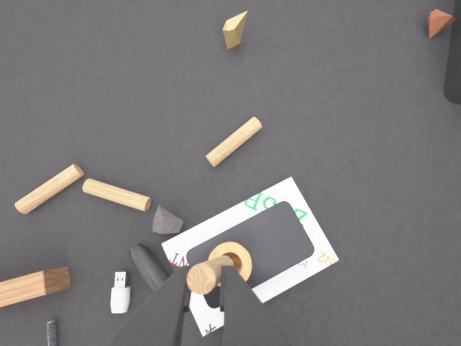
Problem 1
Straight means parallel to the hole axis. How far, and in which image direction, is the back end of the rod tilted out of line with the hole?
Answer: 8° to the left
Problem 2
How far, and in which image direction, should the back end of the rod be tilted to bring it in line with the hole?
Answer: 8° to the right
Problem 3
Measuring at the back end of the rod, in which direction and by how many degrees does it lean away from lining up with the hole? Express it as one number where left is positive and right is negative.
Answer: +8°
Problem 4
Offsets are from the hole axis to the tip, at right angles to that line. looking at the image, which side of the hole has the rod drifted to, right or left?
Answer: left
